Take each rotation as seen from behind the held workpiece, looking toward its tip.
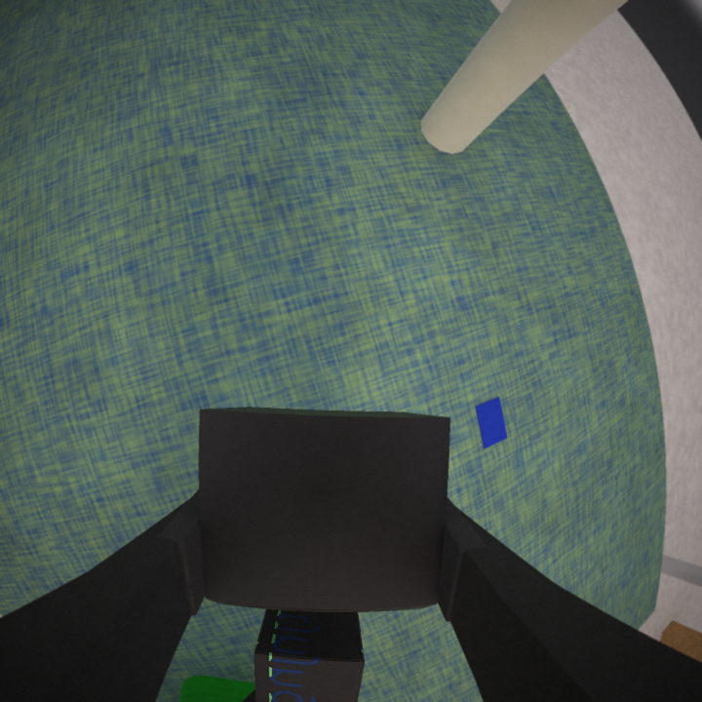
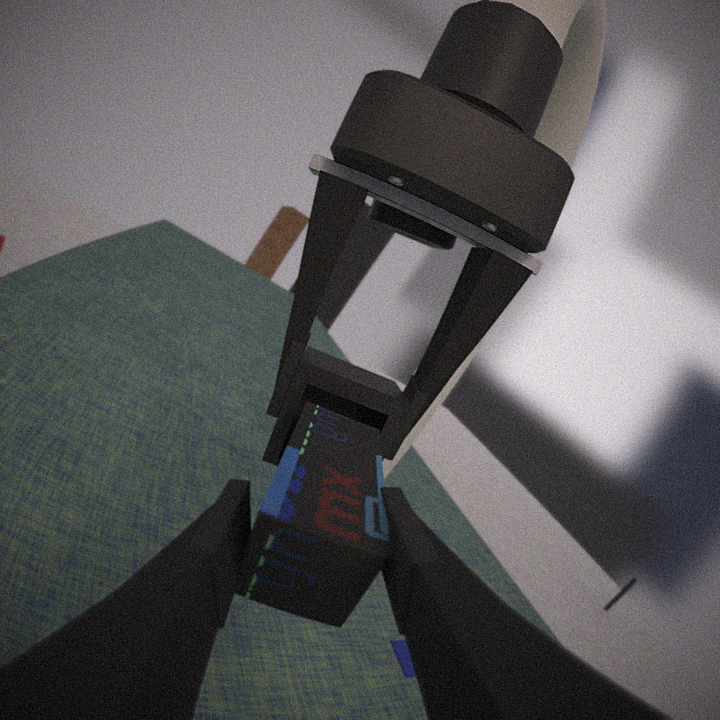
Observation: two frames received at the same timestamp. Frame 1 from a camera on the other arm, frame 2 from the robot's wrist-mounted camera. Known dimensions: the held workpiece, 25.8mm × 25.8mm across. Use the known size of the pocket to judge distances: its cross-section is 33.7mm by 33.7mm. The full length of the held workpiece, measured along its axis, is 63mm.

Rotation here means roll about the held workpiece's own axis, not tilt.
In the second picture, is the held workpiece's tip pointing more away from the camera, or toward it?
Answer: Away
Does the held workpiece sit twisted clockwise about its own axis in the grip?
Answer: Yes
